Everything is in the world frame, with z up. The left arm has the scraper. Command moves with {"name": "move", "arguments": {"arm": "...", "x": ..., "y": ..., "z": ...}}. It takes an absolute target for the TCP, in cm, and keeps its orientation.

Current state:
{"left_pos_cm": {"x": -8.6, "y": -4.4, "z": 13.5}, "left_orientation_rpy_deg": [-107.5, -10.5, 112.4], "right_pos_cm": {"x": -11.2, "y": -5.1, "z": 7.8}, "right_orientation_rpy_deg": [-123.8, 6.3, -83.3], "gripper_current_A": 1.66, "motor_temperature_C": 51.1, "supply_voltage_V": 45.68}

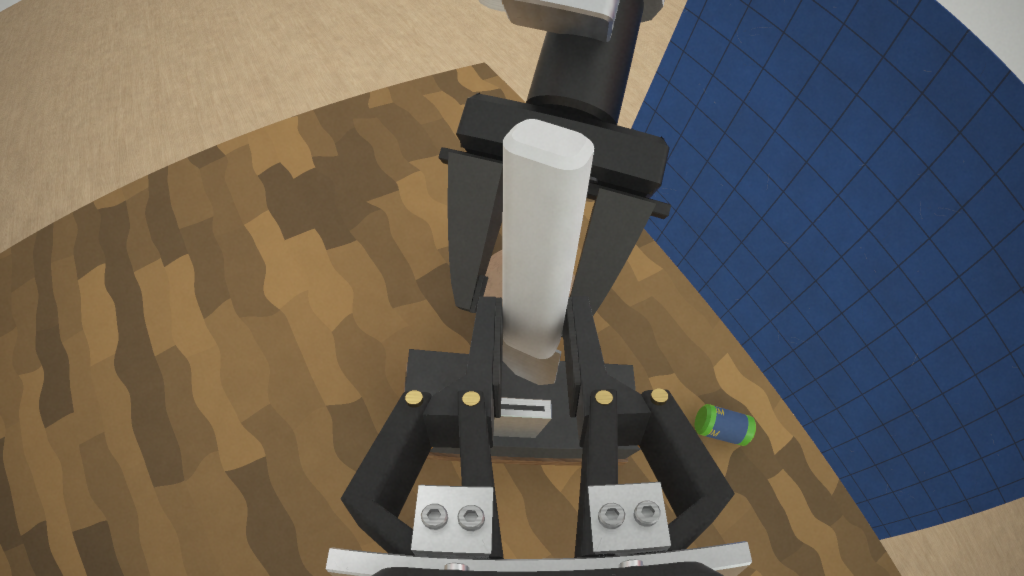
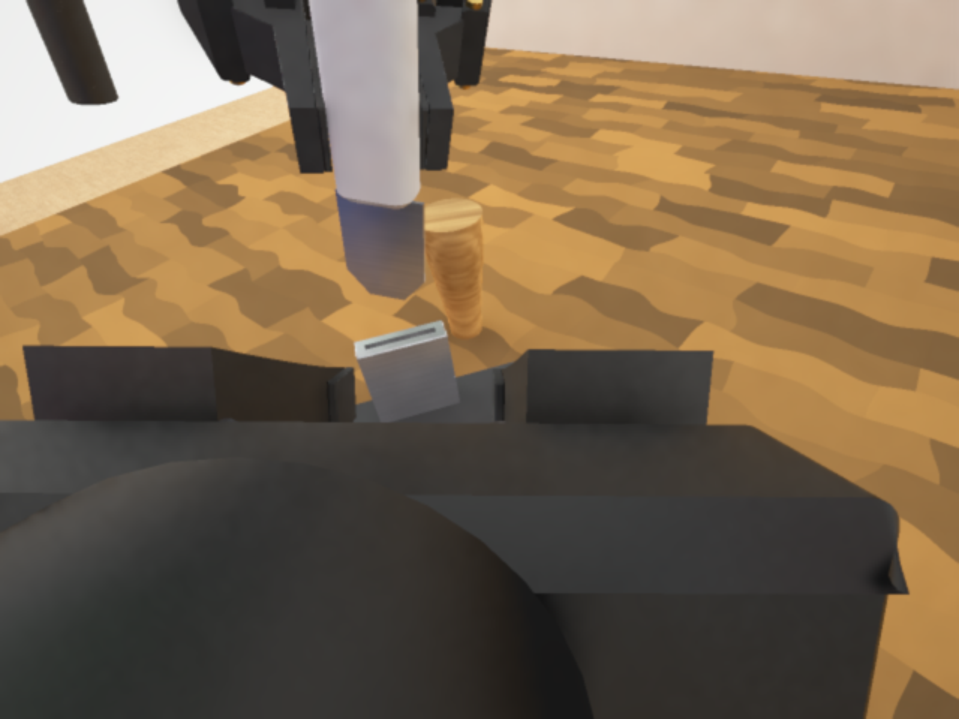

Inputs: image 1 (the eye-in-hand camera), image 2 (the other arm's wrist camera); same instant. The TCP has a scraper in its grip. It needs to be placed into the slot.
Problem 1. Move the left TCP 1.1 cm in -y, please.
{"name": "move", "arguments": {"arm": "left", "x": -8.6, "y": -5.5, "z": 13.5}}

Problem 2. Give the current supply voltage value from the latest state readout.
45.68 V
